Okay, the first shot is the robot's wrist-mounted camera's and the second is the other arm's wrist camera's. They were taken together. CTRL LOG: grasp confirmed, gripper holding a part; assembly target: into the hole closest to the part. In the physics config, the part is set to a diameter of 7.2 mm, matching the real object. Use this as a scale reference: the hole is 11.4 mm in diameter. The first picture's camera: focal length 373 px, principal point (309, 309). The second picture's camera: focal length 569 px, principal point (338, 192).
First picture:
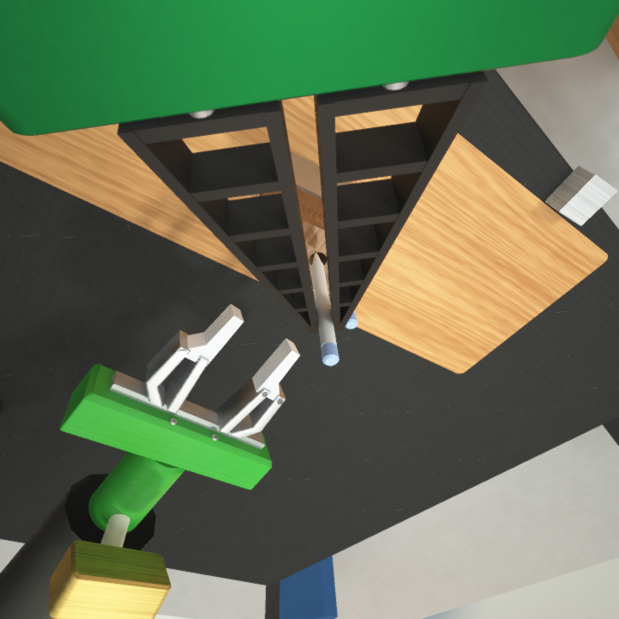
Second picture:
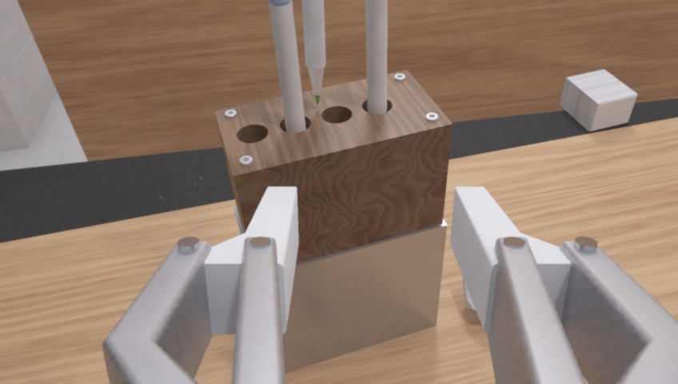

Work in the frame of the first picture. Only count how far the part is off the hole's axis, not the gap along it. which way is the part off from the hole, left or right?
left

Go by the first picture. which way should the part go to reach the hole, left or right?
right

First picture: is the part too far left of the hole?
yes

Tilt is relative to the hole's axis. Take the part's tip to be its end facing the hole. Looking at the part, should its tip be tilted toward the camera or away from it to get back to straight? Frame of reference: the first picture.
away

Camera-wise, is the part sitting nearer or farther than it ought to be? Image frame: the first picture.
nearer

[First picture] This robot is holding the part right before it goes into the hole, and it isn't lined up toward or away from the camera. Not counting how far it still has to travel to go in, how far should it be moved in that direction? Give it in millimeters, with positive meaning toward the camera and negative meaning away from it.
-8.1 mm

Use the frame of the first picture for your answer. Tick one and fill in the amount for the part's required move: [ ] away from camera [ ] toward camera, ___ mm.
Away from camera, 8.1 mm
